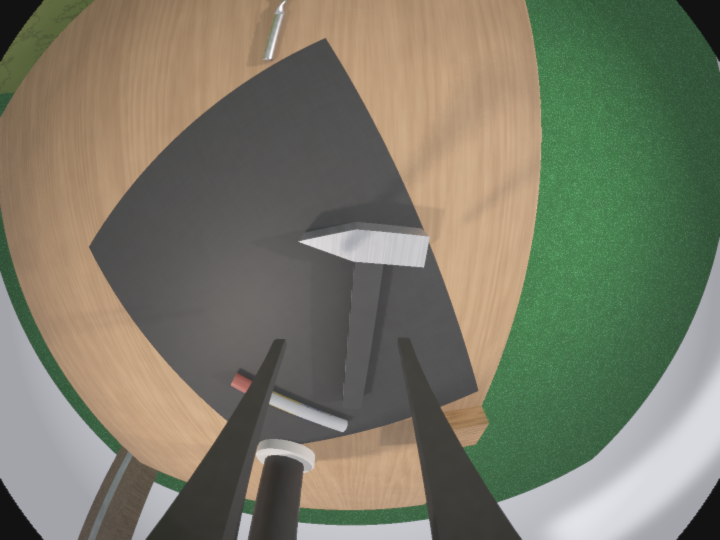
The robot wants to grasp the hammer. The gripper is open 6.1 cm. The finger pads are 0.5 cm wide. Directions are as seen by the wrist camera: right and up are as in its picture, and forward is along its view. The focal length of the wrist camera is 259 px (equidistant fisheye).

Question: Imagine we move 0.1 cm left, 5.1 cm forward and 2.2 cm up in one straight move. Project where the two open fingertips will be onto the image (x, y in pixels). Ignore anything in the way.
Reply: [303, 293] and [386, 292]

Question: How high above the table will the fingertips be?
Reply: 1.8 cm

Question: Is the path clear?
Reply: Yes.
